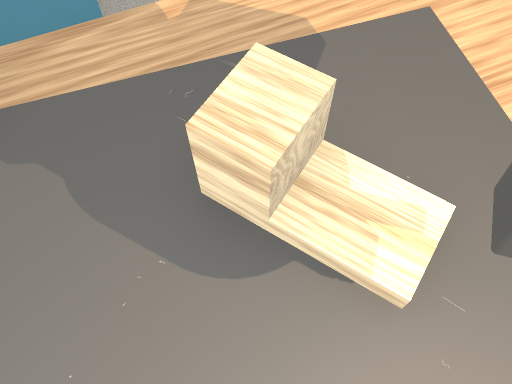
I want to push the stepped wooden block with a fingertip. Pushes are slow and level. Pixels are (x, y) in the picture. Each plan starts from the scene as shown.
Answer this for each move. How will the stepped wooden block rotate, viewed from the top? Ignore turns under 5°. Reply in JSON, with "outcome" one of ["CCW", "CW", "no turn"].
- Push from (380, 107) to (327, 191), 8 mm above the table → {"outcome": "CW"}
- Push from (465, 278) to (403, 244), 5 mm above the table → {"outcome": "no turn"}
